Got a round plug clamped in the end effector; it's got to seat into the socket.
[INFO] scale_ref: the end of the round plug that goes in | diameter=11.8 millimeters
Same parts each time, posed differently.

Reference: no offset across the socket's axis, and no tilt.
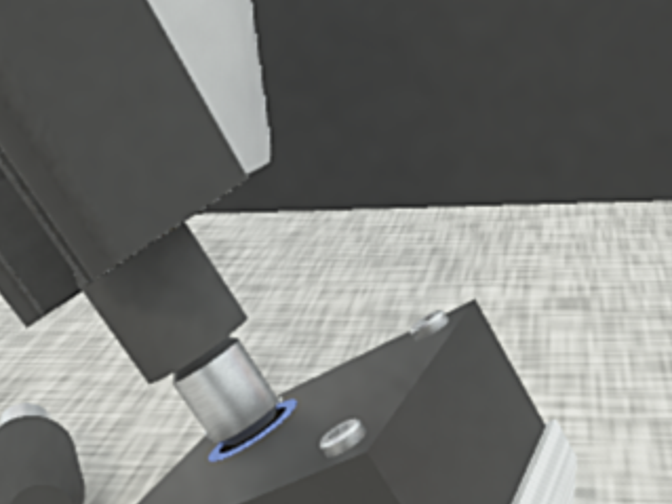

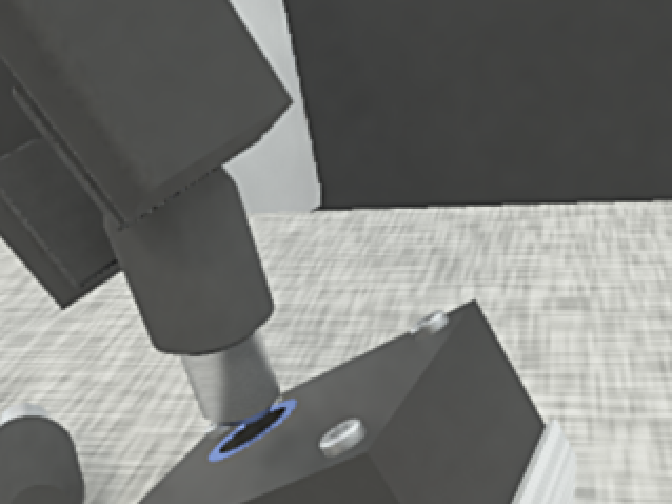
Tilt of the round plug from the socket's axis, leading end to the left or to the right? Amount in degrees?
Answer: 13° left
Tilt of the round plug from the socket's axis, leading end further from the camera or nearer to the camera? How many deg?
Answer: 18° further
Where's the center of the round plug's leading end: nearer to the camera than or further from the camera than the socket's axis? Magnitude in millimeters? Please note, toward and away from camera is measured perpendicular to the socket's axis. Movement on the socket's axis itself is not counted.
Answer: 4.7 mm nearer
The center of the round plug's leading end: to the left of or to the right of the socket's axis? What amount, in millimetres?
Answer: 0.6 mm right
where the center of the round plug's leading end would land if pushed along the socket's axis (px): (259, 432)
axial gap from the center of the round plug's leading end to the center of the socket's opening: 3.9 mm

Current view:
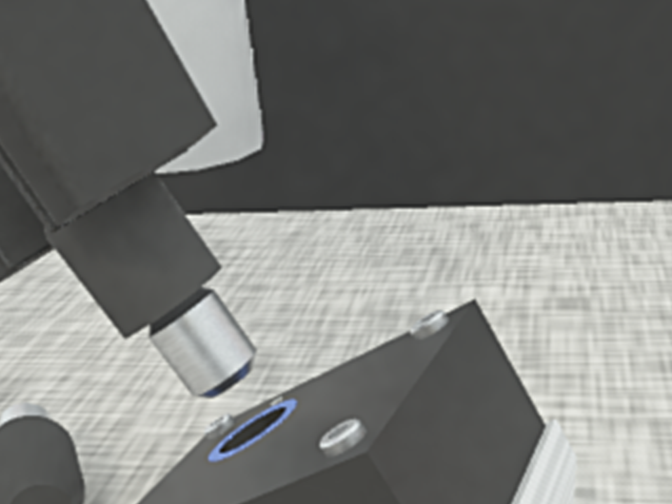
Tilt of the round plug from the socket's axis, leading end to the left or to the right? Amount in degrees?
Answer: 2° right
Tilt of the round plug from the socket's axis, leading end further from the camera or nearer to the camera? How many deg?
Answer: 1° further
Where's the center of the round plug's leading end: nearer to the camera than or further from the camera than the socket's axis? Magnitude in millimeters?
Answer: 1.0 mm further
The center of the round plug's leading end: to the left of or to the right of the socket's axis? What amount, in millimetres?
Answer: 1.5 mm right
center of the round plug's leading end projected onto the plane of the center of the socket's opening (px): (259, 423)
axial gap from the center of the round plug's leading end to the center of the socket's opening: 7.6 mm

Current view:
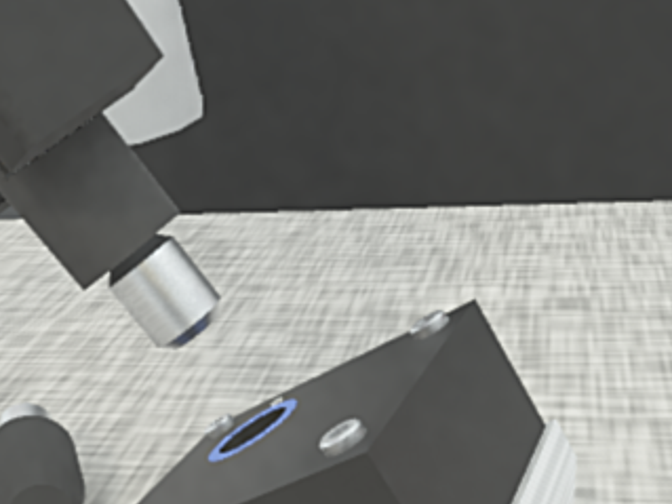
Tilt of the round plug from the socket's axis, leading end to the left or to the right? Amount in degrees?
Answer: 5° right
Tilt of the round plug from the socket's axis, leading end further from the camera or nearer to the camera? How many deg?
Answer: 2° further
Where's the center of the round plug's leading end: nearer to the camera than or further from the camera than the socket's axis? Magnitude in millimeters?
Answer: 0.7 mm further
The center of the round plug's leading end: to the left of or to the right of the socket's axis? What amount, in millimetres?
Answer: 1.4 mm right
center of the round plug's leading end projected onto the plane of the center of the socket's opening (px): (259, 424)
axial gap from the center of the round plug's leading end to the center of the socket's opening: 16.4 mm

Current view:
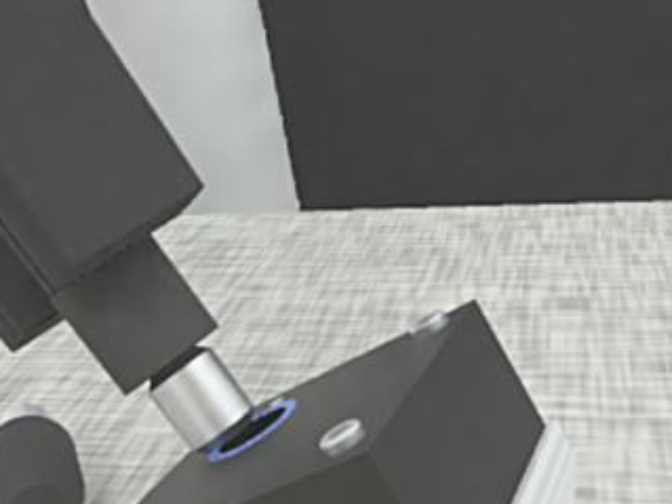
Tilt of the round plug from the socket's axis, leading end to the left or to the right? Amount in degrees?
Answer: 3° right
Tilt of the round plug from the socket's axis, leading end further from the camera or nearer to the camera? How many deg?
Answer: 6° nearer
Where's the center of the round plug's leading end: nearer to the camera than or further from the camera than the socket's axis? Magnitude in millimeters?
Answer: 2.2 mm further
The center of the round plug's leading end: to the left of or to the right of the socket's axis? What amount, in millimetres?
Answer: 3.4 mm left
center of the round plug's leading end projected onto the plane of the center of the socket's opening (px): (232, 440)
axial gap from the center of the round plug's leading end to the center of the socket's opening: 0.6 mm

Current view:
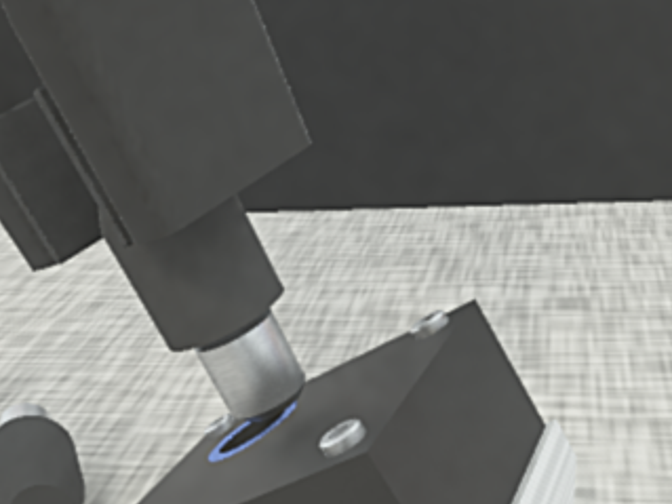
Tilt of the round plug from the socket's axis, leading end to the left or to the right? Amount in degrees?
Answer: 5° left
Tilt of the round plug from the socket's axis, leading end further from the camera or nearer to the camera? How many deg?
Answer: 8° further
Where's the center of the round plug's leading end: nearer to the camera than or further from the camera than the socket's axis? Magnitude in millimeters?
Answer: 8.8 mm nearer
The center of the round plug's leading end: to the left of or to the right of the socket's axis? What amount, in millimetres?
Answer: 4.6 mm right
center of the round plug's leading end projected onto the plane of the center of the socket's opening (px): (285, 422)
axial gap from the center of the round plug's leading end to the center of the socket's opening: 2.9 mm

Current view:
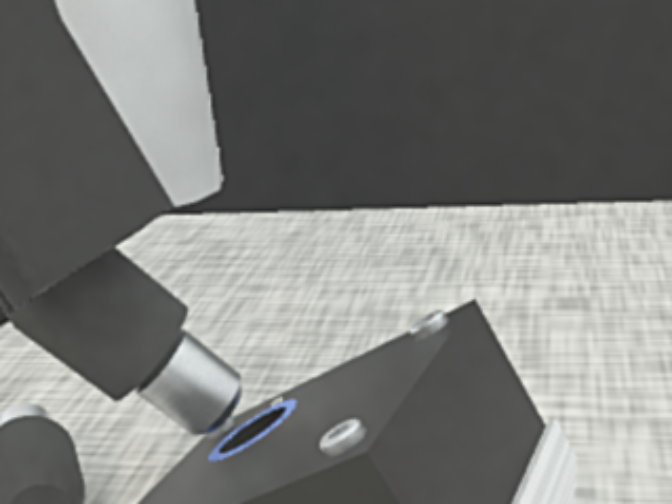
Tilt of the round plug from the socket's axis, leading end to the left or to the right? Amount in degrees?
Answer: 17° right
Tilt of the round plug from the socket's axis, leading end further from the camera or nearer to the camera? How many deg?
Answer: 8° further
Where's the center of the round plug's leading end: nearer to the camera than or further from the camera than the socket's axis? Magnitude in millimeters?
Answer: 3.4 mm further
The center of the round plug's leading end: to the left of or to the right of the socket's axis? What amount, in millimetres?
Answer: 1.9 mm left
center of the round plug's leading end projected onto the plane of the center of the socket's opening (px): (240, 433)
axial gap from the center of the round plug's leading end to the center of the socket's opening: 4.2 mm

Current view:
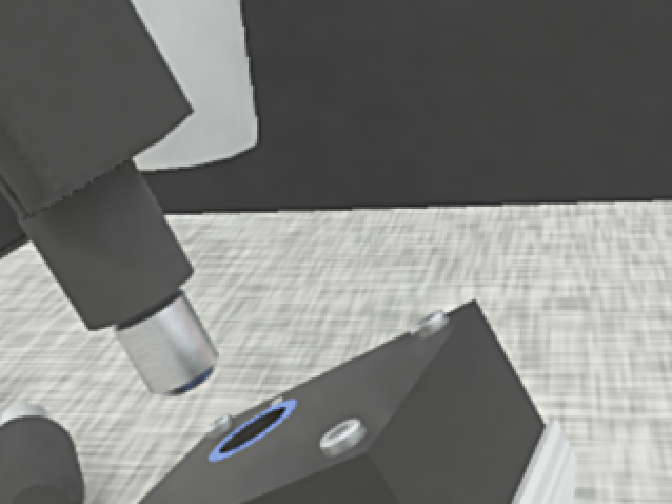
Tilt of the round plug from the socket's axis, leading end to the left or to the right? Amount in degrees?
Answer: 4° left
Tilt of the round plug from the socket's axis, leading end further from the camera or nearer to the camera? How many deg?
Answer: 9° further
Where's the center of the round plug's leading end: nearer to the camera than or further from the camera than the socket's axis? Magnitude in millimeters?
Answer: 3.2 mm further
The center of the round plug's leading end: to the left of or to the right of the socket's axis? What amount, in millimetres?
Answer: 3.6 mm left
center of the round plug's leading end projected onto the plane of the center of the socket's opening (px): (230, 440)
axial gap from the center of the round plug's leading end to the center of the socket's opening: 10.7 mm
